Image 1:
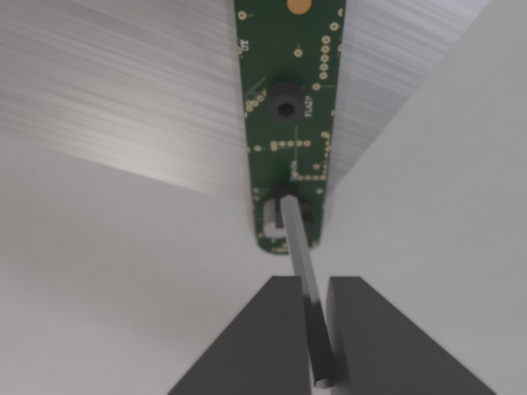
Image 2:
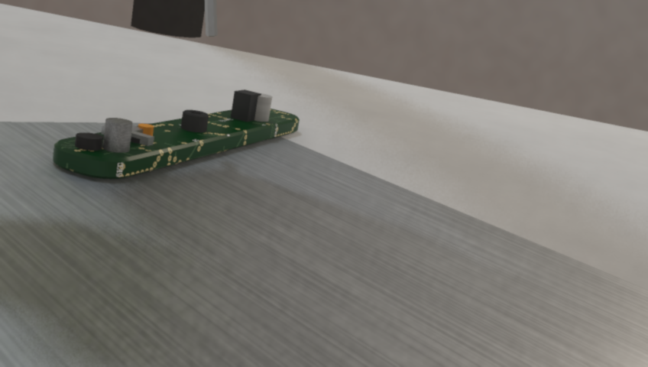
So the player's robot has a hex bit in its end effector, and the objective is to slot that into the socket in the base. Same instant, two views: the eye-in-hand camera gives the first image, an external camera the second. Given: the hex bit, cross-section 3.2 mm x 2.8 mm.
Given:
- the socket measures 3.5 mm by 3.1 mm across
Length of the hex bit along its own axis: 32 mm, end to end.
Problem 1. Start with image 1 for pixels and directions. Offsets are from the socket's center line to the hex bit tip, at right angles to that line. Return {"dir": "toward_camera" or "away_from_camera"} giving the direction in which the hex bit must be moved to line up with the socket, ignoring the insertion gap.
{"dir": "toward_camera"}
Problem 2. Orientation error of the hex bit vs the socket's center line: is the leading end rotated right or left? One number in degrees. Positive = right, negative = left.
-6.6
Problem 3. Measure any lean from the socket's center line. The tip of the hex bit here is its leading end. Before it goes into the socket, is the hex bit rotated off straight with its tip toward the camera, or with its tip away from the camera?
It's rotated with its tip away from the camera.
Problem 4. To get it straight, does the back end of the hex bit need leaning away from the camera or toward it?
Away from the camera
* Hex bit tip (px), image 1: (288, 201)
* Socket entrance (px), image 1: (286, 110)
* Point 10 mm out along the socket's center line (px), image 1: (287, 144)
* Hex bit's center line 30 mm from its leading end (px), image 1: (322, 366)
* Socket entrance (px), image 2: (196, 112)
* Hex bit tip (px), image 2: (211, 35)
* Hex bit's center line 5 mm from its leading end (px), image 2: (211, 17)
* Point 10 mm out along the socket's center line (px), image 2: (200, 77)
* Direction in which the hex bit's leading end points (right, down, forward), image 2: [-0.02, 0.94, 0.34]
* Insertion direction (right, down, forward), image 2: [-0.18, 0.95, 0.25]
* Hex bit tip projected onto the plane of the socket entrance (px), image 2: (200, 111)
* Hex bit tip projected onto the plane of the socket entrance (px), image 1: (286, 121)
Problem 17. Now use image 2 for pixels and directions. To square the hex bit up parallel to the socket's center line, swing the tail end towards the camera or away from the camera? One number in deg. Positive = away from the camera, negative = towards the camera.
+4.1
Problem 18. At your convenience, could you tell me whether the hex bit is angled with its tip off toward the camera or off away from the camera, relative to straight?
Away
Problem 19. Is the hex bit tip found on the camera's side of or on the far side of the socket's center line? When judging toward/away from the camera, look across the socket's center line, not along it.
Far side
